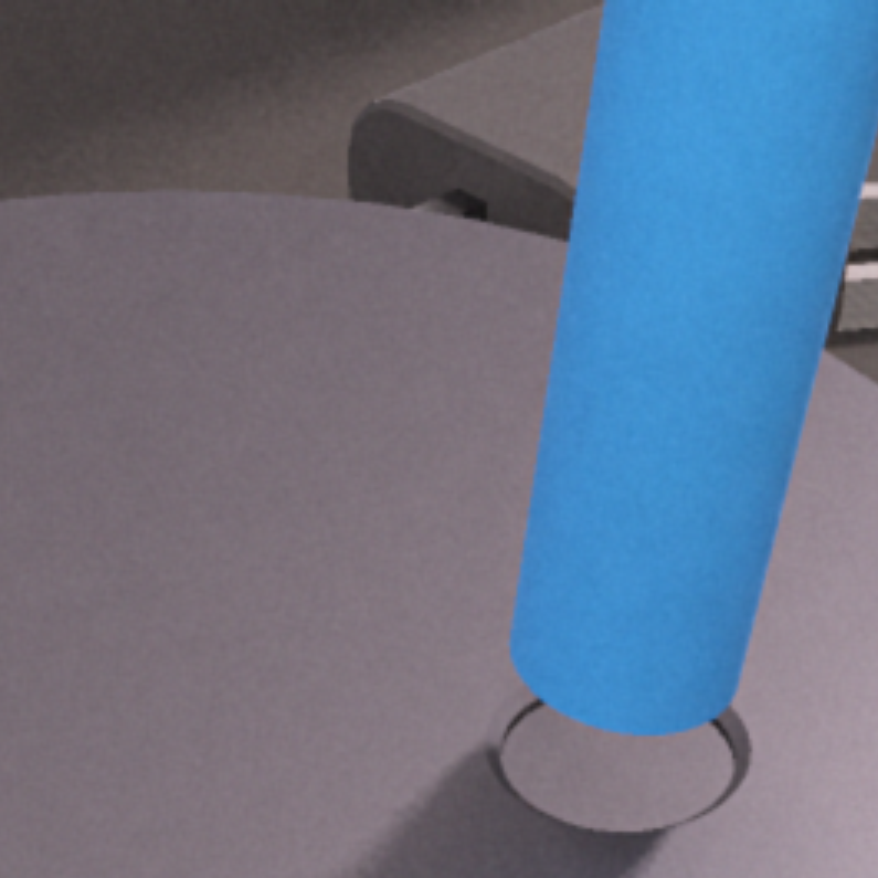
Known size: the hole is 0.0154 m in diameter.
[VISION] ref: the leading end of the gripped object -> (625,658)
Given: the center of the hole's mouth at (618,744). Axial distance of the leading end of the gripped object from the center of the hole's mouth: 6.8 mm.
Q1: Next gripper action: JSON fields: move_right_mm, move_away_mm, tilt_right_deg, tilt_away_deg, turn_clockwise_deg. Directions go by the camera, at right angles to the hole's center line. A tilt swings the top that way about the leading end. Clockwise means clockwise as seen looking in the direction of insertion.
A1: {"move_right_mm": -0.2, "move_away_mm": 0.0, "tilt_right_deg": -7, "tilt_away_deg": 1, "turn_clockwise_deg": 0}

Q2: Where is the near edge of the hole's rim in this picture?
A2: (615,821)

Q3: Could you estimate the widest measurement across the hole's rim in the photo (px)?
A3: 236 px

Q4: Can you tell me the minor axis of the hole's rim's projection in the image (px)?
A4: 150 px

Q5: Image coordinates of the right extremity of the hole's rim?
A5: (736,750)

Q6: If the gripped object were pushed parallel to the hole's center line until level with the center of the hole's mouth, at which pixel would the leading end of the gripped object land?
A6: (621,744)
